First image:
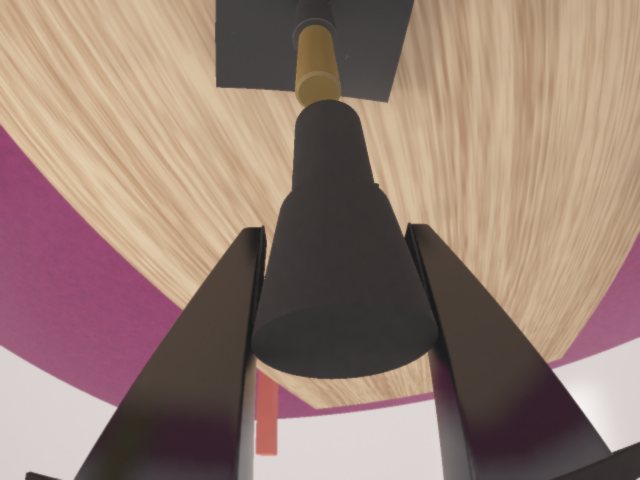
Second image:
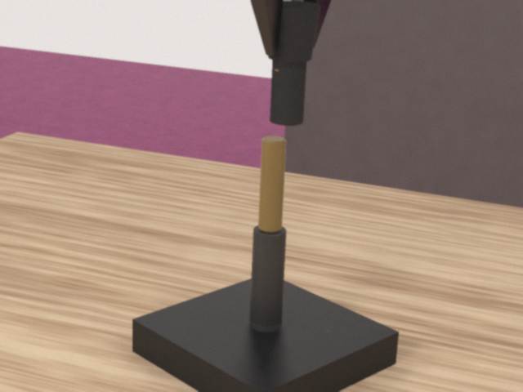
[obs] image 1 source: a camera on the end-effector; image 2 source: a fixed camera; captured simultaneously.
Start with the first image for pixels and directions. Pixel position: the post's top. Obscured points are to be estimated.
(318, 93)
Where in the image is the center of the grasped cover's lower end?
(328, 128)
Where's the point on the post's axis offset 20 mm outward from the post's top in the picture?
(320, 125)
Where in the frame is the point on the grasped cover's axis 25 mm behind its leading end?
(332, 181)
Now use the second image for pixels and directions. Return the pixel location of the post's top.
(274, 138)
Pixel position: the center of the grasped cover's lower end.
(286, 121)
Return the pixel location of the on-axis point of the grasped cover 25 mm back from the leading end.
(288, 79)
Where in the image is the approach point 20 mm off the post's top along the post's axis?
(275, 105)
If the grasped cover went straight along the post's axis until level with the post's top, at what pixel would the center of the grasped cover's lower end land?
(285, 139)
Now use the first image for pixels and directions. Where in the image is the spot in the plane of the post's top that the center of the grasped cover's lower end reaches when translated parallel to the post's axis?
(326, 110)
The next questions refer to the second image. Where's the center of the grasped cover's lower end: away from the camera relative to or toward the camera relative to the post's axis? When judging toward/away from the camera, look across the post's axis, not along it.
toward
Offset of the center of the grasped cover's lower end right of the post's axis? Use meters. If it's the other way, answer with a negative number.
0.0067
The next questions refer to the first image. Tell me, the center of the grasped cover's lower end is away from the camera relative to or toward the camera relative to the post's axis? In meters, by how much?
away, 0.0066 m
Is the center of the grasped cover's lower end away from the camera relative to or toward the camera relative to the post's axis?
away
